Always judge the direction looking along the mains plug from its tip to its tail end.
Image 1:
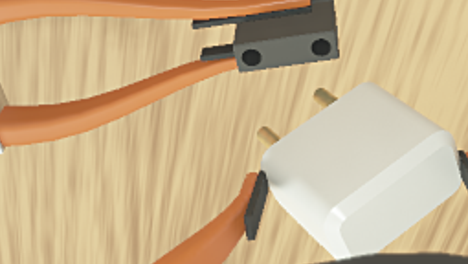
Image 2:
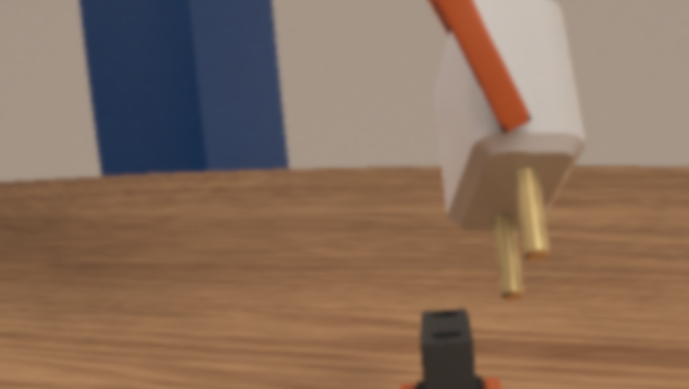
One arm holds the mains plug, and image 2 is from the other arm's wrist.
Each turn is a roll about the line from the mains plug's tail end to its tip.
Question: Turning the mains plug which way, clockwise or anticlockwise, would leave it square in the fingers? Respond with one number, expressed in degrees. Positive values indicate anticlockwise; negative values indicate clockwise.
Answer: 14.5
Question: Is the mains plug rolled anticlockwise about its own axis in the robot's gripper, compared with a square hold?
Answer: no
